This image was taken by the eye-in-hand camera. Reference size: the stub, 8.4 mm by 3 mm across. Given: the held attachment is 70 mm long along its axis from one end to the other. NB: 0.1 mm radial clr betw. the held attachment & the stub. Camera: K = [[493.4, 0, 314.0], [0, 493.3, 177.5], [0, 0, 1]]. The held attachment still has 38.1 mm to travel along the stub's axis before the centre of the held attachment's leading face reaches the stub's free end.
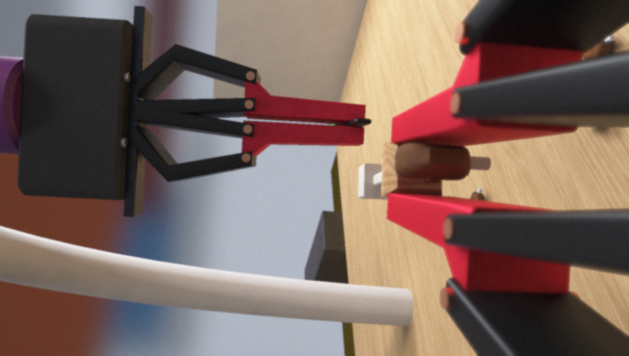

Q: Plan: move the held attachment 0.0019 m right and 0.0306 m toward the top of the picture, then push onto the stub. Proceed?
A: Not yet. Swing the held attachment's back end 8° toward the bottom of the picture, pivoting on its leading end. Then make that move, and guide it straight on.
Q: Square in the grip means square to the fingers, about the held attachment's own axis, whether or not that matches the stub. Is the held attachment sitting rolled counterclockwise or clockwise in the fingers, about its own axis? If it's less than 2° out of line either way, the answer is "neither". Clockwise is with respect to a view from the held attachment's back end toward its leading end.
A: neither
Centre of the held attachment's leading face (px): (380, 183)
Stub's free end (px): (363, 121)
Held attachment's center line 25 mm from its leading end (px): (398, 176)
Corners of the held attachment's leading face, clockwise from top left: (358, 166), (402, 168), (401, 200), (358, 198)
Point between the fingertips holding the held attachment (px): (422, 170)
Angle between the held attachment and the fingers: 8°
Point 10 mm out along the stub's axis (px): (368, 118)
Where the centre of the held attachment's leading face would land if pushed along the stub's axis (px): (360, 181)
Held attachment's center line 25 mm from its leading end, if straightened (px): (397, 185)
